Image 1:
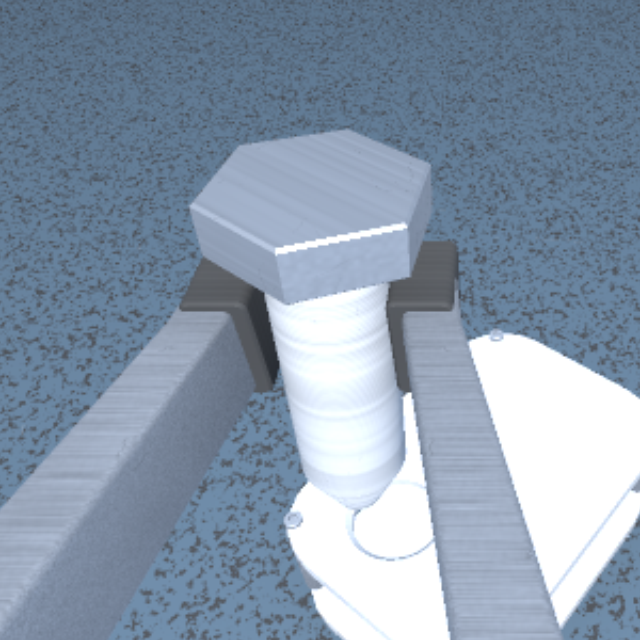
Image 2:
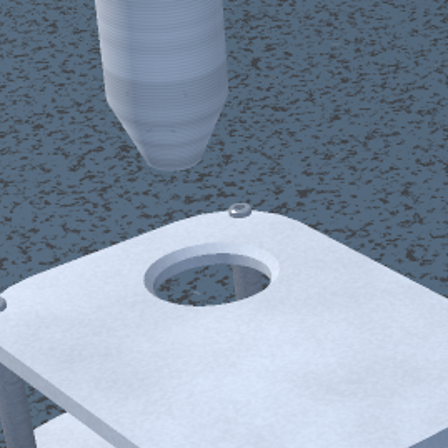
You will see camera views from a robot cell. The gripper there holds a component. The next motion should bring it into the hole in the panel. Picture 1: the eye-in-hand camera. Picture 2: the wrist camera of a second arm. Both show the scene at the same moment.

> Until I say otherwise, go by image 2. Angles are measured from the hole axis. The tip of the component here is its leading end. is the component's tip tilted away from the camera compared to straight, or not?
yes
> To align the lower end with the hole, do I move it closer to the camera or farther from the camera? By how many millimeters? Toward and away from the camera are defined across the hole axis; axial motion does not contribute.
6.7 mm closer
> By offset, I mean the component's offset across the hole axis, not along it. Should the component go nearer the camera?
Yes
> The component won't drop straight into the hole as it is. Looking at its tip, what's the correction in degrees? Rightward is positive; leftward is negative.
+2°
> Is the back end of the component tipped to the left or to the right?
right
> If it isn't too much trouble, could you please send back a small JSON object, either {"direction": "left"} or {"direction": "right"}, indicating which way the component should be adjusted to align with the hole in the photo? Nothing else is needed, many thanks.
{"direction": "right"}
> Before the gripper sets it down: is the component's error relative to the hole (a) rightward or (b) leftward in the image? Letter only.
b
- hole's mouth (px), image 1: (396, 513)
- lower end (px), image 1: (359, 491)
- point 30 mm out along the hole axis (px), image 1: (380, 432)
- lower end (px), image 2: (173, 158)
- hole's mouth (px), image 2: (211, 273)
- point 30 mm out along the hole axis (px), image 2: (191, 107)
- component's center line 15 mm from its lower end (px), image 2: (166, 75)
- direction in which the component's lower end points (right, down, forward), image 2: [-0.01, 0.82, 0.58]
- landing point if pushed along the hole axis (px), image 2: (186, 257)
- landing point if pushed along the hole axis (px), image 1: (371, 538)
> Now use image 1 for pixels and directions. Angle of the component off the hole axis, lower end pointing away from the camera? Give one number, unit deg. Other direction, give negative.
-2
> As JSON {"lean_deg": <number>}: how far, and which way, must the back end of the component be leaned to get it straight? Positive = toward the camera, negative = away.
{"lean_deg": 2}
